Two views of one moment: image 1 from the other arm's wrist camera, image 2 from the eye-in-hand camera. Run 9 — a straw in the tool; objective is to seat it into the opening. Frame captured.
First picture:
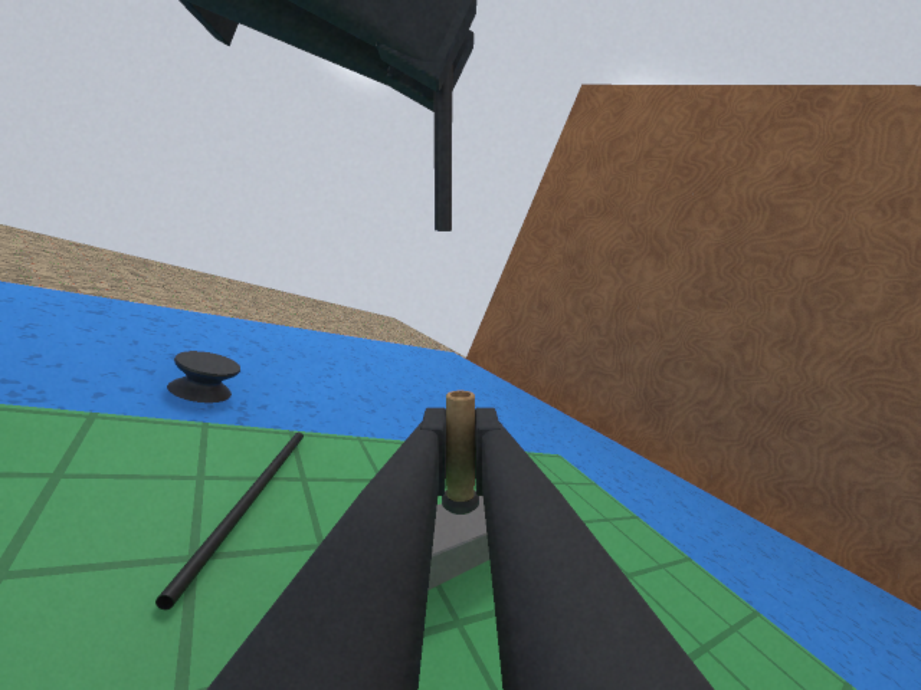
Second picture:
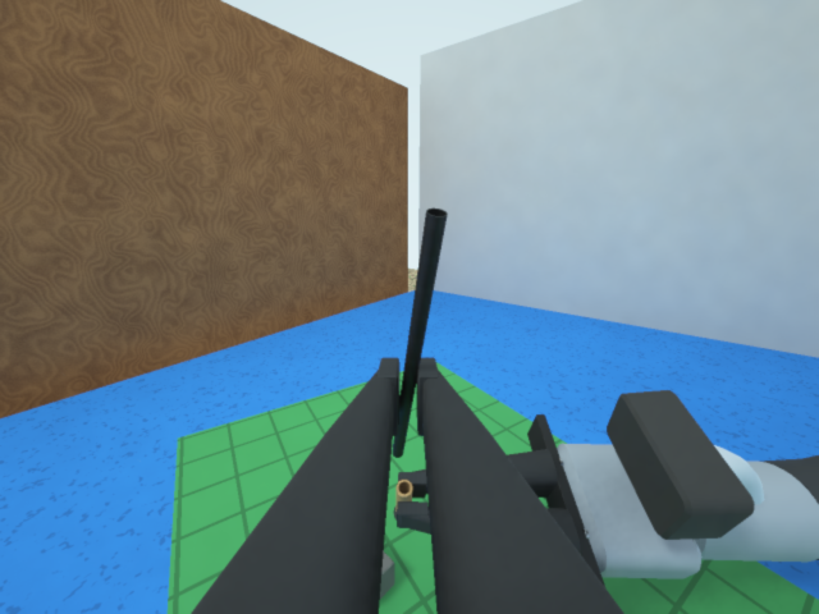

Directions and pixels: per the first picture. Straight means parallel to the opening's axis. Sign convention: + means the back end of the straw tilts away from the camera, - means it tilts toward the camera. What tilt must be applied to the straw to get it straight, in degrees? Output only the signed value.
+5
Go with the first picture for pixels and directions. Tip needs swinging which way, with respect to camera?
Toward the camera.
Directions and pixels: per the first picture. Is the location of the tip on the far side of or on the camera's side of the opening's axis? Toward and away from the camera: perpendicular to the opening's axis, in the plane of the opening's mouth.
Far side
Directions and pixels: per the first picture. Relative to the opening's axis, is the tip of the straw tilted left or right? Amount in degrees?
1° left
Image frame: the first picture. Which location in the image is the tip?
(443, 230)
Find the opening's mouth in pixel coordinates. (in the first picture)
(460, 394)
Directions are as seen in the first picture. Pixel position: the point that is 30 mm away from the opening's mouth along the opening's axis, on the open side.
(460, 288)
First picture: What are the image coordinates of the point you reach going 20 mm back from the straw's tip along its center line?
(443, 150)
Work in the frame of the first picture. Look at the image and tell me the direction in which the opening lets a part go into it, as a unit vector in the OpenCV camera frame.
[0.00, 0.98, 0.18]
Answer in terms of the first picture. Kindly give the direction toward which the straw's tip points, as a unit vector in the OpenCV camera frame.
[-0.01, 0.97, 0.25]
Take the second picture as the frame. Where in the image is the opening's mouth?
(404, 487)
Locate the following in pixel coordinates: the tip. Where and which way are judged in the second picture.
(397, 452)
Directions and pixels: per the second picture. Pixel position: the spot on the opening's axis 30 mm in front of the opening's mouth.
(405, 459)
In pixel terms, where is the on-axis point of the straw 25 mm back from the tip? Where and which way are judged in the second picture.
(403, 417)
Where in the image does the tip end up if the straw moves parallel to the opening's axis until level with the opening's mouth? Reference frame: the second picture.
(397, 497)
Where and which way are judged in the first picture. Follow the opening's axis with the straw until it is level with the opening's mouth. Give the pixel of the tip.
(444, 391)
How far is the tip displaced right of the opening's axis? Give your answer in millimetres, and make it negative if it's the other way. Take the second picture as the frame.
-3
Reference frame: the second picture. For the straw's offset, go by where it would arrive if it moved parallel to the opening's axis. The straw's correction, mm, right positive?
3 mm
